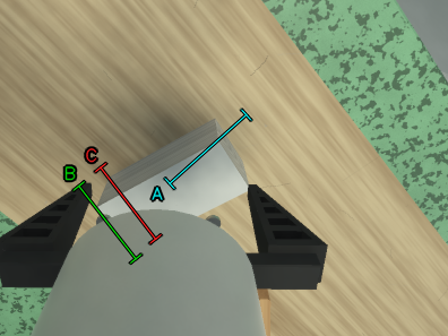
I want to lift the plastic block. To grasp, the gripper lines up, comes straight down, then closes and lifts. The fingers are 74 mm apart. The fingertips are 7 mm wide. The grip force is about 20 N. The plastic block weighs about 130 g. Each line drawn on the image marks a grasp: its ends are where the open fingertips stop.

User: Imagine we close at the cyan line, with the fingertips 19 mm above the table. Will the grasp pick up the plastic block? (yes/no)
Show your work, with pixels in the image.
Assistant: Open fingertips: (169, 183) and (246, 114)
Way in: a finger hits the plastic block at (160, 198).
Answer: no
